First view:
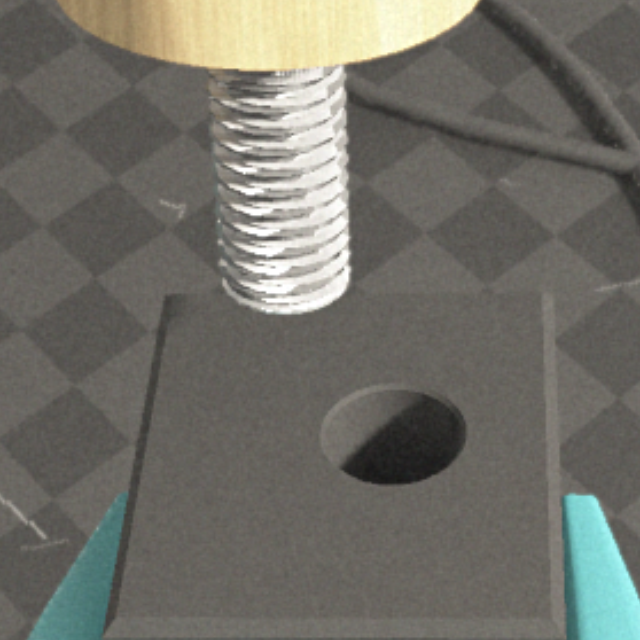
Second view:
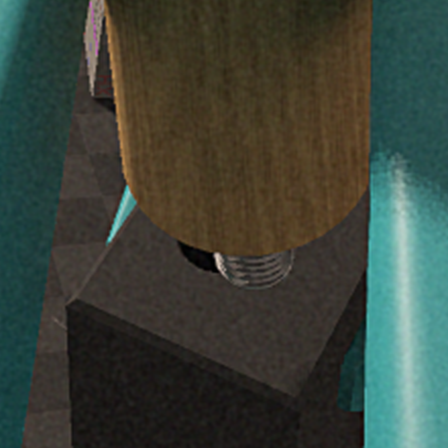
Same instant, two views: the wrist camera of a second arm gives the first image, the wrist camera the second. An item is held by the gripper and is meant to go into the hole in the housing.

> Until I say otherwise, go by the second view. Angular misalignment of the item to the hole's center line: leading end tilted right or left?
right
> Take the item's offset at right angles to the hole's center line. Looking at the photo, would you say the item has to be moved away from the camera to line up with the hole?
Yes
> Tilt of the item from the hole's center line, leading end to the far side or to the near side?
far side
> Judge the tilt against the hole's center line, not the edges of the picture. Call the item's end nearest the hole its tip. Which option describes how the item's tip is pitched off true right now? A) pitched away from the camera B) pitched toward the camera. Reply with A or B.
A
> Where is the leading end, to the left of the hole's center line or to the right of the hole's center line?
right
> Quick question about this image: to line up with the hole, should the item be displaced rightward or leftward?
It should be displaced leftward.
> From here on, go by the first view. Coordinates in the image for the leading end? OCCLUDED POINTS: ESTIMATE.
(285, 282)
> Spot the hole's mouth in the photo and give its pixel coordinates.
(393, 433)
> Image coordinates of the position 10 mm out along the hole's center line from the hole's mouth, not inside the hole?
(387, 333)
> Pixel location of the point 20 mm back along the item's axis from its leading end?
(273, 29)
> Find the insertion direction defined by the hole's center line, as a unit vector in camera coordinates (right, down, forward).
[0.02, 0.64, 0.77]
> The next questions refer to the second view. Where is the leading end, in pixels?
(255, 257)
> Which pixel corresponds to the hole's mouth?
(219, 237)
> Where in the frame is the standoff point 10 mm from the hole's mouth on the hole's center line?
(222, 189)
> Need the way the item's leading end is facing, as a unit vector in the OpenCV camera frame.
[0.03, 0.69, 0.72]
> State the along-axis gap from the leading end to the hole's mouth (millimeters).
9 mm
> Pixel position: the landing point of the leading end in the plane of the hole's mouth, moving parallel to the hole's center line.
(251, 301)
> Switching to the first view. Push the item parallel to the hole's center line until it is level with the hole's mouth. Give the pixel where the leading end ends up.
(295, 373)
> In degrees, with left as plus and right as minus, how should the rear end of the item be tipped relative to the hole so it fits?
+3°
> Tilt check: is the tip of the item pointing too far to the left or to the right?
left
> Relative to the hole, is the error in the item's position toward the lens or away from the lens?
Away from the lens
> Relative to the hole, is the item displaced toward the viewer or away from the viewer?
Away from the viewer
